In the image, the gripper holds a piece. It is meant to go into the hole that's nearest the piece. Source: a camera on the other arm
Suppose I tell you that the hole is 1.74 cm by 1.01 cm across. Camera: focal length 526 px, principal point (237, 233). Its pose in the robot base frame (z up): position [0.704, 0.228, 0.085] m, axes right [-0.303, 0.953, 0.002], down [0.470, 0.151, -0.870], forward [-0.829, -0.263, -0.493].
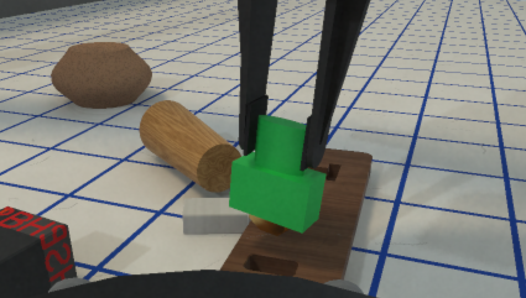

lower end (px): (271, 230)
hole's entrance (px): (271, 264)
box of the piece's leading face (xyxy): [258, 224, 283, 236]
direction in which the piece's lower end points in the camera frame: [-0.07, 0.86, 0.51]
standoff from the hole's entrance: 7.5 mm
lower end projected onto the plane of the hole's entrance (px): (270, 248)
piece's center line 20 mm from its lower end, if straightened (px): (273, 177)
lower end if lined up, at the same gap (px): (272, 245)
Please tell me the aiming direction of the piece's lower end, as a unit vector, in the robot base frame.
[0.00, -0.07, -1.00]
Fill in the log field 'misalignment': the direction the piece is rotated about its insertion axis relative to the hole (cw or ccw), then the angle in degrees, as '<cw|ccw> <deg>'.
cw 14
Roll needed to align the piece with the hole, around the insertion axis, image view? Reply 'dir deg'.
ccw 14
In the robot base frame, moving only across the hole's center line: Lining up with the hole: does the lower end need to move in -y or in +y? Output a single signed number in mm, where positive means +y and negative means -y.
2.9
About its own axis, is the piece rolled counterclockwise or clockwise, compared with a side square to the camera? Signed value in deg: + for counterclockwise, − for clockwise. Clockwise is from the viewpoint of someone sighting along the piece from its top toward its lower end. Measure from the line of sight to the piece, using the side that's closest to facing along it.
-26
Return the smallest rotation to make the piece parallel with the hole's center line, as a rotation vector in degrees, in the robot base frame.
[4, 0, 0]
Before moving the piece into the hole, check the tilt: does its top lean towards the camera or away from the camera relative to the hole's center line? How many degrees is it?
1° towards
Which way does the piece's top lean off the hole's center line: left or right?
right
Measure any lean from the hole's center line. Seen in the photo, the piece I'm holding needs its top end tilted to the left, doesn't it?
Yes
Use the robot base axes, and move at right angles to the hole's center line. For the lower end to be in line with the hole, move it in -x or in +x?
+x
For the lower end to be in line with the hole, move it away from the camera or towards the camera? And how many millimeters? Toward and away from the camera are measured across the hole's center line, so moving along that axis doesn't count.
10.3 mm towards
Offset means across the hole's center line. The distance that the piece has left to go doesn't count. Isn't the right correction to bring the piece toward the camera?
Yes
